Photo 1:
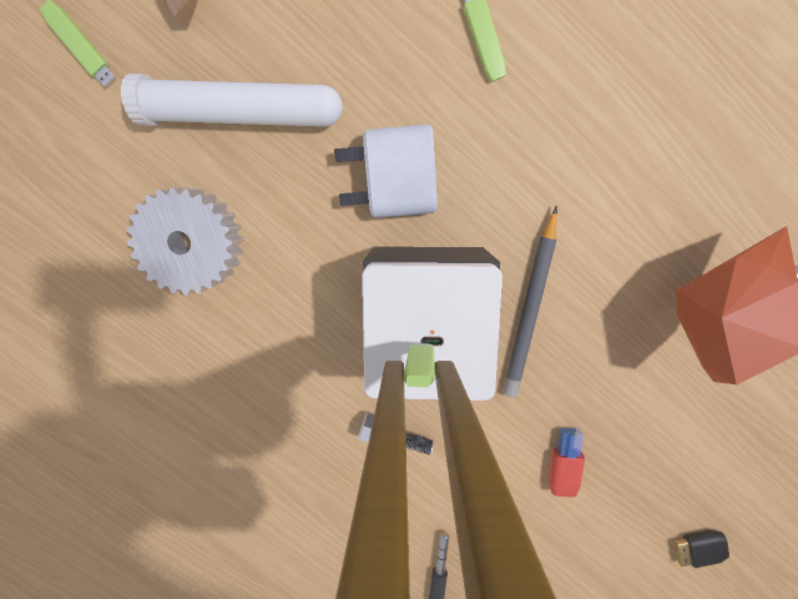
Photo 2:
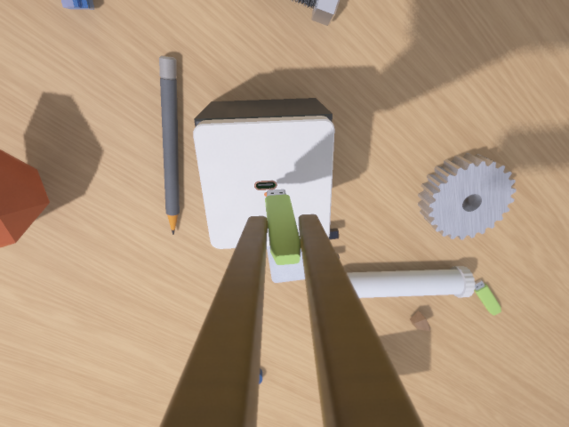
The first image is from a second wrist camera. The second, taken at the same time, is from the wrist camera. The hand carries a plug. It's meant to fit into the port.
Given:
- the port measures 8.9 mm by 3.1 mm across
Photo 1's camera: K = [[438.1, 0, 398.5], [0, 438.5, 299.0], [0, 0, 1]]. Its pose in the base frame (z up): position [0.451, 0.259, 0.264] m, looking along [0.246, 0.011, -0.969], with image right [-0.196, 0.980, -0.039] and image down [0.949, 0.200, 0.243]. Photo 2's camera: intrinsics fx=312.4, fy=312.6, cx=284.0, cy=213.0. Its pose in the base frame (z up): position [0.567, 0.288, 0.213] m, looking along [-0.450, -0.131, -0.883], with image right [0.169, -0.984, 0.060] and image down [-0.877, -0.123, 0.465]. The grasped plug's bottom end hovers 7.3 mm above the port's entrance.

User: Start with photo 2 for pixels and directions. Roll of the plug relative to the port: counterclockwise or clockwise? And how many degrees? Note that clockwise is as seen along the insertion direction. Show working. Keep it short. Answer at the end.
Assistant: Across its leading end, its midline runs from (266, 192) to (285, 191)
Matched to the port, that would run from (266, 192) to (285, 191)
So it's rolled about 0°
Answer: 0°

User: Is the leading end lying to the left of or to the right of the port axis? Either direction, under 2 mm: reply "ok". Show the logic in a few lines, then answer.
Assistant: Leading end at (276, 191), port at (265, 185)
Gap along the axis ≈ 7.3 mm
Pushed straight in, it lands at (275, 185)
Its miss has a component of 9.8 px right
Scale that way ≈ 2.21 px/mm
Offset = 9.8 / 2.21 = 4.4 mm
Answer: Right

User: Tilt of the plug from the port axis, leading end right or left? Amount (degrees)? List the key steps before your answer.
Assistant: Leading end at (276, 191)
30 mm back along its center line: (283, 233)
If it were straight, that would be at (279, 226)
The difference has a component of 3.8 px right
At about 2.86 px/mm, that's 3.8 / 2.86 = 1.3 mm
Its rear end leans asin(1.3 / 30) = 2° that way, so its leading end points left
Answer: 2° left

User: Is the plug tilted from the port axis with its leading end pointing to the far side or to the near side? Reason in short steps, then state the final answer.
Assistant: If it were straight, the plug would be seen about 24° from end-on
It's seen about 29° from end-on
Its rear end leans 29 - 24 = 5° to the far side, so its leading end points to the near side
Answer: Near side

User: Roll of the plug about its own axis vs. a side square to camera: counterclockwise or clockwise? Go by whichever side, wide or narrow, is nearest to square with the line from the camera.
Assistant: Clockwise

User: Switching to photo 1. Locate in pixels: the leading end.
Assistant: (422, 346)

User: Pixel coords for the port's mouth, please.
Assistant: (432, 341)

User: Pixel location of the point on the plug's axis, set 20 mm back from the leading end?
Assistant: (420, 360)

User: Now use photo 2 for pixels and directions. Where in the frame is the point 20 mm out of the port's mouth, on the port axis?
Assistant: (266, 204)

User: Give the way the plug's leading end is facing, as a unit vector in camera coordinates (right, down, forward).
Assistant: [-0.11, -0.54, 0.83]

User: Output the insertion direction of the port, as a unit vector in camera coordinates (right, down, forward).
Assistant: [-0.06, -0.46, 0.88]

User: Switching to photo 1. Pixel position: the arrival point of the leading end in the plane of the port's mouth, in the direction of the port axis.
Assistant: (422, 340)

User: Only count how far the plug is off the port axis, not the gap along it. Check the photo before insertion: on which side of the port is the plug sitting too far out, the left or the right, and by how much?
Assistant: The left, 4.4 mm
